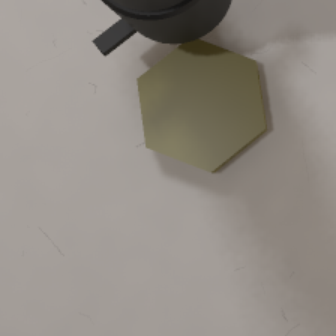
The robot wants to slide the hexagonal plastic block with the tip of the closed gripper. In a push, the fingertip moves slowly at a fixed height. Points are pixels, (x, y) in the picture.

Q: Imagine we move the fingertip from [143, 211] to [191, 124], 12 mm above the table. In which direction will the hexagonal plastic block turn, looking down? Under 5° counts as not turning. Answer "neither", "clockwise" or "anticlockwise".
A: neither
